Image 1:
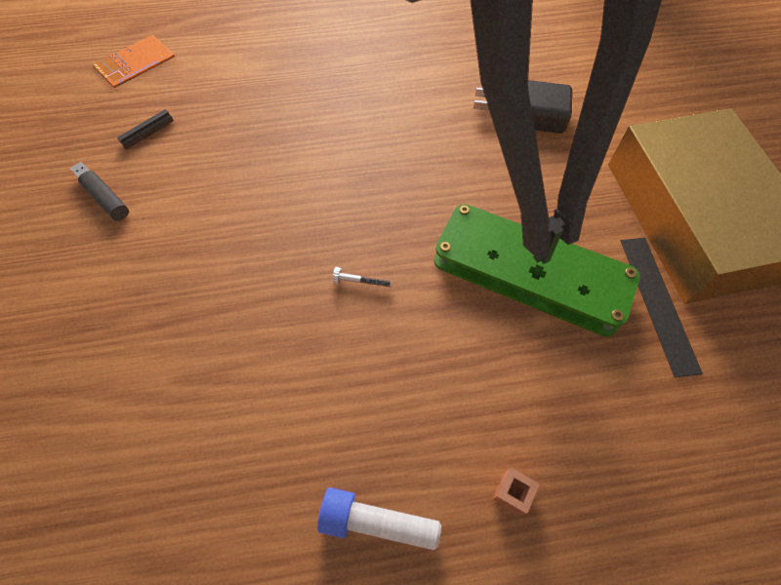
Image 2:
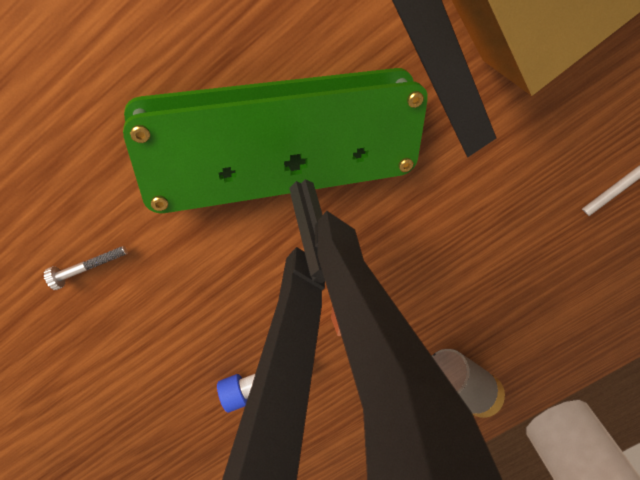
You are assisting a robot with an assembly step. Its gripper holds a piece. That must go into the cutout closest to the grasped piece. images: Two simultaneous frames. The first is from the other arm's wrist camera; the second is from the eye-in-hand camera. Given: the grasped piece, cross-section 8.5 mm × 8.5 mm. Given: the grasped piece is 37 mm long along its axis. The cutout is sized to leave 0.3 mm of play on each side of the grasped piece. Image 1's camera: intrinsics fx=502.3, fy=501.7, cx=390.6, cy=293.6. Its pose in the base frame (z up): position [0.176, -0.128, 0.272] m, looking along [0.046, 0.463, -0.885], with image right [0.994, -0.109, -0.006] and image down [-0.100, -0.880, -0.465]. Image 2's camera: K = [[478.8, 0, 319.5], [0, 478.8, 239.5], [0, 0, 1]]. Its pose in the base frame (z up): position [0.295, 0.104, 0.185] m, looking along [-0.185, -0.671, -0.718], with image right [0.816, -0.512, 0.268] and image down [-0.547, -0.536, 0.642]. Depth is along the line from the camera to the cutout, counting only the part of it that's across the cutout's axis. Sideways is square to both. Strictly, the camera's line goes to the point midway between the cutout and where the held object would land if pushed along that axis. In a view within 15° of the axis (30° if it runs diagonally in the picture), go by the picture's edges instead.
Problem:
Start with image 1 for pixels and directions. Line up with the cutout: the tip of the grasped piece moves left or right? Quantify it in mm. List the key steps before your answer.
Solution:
Tip at (542, 256), cutout at (537, 272)
Gap along the axis ≈ 15.3 mm
Pushed straight in, it lands at (534, 271)
Its miss has a component of 2.8 px left
Scale that way ≈ 1.88 px/mm
Offset = 2.8 / 1.88 = 1.5 mm
Answer: 1.5 mm right
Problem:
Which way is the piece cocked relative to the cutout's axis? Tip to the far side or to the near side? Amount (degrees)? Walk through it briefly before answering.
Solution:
Tip at (542, 256)
30 mm back along its center line: (551, 231)
If it were straight, that would be at (558, 222)
The difference has a component of 10.6 px to the near side
At about 1.72 px/mm, that's 10.6 / 1.72 = 6.2 mm
Its tail end leans asin(6.2 / 30) = 12° that way, so its tip points to the far side
Answer: 12 deg to the far side
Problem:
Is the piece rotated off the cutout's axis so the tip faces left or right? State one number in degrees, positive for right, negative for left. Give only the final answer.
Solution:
2
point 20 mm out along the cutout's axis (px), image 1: (547, 252)
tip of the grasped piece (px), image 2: (301, 188)
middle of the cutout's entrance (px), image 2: (295, 164)
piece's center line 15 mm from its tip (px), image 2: (310, 220)
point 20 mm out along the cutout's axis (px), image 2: (309, 194)
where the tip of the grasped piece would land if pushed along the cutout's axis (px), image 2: (292, 165)
